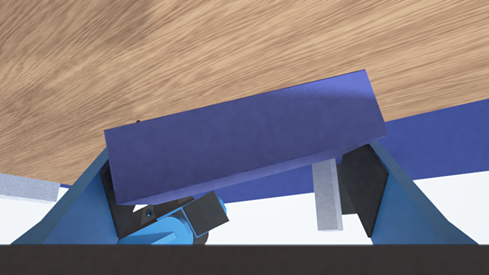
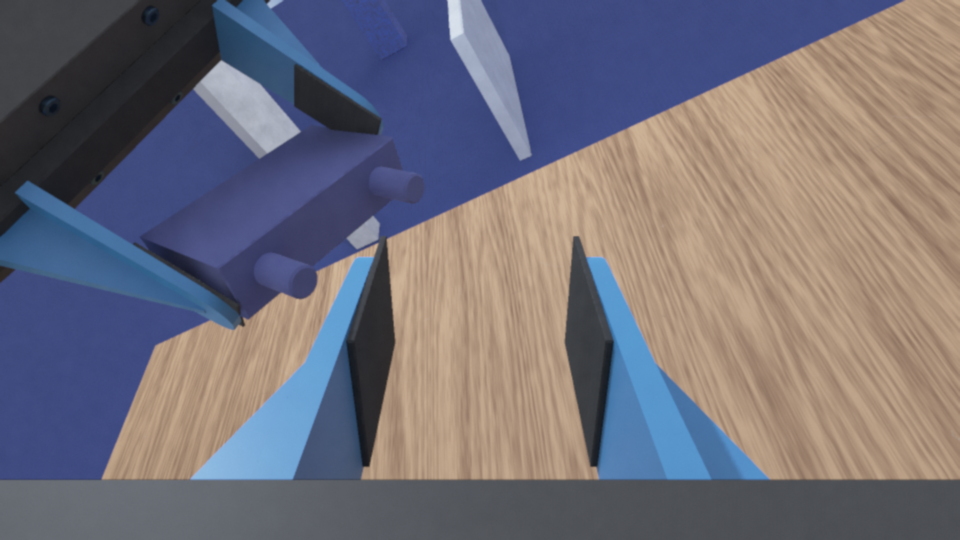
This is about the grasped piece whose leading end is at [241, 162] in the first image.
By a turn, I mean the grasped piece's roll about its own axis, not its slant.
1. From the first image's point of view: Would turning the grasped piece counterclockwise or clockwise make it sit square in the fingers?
Clockwise
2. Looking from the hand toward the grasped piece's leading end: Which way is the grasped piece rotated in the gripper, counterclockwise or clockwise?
Counterclockwise
